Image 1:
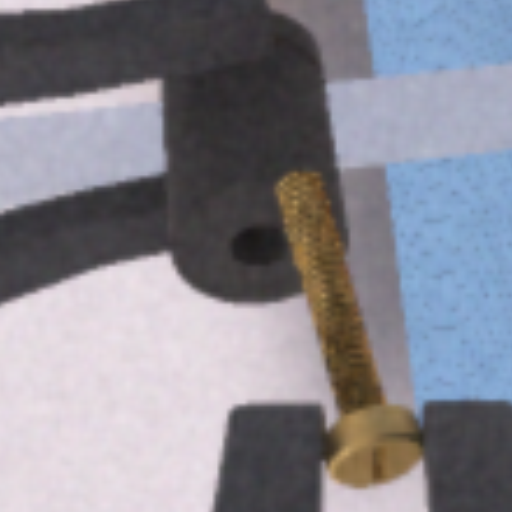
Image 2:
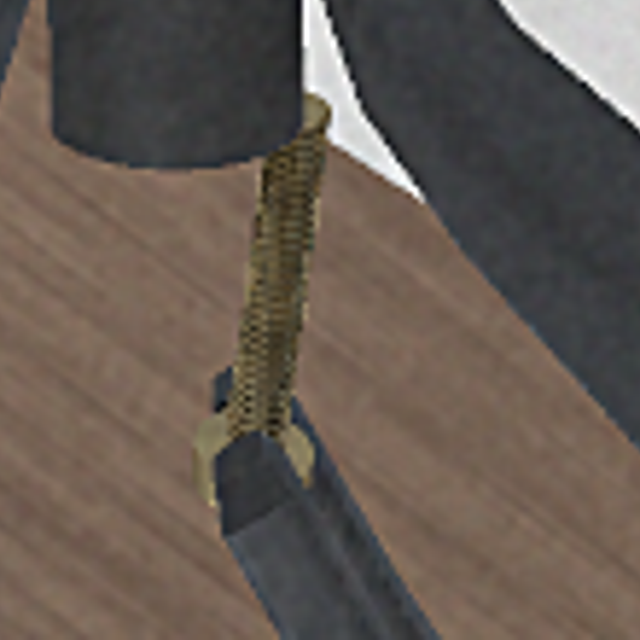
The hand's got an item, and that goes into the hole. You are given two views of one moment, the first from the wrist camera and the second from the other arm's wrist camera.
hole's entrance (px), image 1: [260, 245]
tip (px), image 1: [298, 184]
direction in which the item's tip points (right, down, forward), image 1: [-0.24, -0.70, 0.67]
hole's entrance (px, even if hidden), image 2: [176, 119]
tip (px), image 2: [301, 104]
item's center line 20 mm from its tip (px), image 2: [261, 397]
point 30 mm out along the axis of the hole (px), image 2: [182, 608]
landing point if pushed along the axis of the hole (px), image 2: [301, 96]
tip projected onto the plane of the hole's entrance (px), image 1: [297, 179]
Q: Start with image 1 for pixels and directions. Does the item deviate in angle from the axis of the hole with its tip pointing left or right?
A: left
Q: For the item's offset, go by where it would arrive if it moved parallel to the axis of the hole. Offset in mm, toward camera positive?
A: 7.6 mm
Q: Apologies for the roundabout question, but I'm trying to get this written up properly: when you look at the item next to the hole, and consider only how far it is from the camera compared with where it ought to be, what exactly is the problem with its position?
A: It's too close to the camera
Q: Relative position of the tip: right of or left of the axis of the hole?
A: right
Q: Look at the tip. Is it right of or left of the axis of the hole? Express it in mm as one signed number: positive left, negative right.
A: -3.9
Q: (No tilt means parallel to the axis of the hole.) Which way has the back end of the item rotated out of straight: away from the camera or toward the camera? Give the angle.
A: Away from the camera, 8°
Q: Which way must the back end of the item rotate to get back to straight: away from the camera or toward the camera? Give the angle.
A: Toward the camera, 8°
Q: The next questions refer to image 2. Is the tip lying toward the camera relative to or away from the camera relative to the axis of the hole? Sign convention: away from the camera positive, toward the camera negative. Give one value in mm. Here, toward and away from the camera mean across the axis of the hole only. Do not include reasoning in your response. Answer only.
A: +3.7
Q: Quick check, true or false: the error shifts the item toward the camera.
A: False
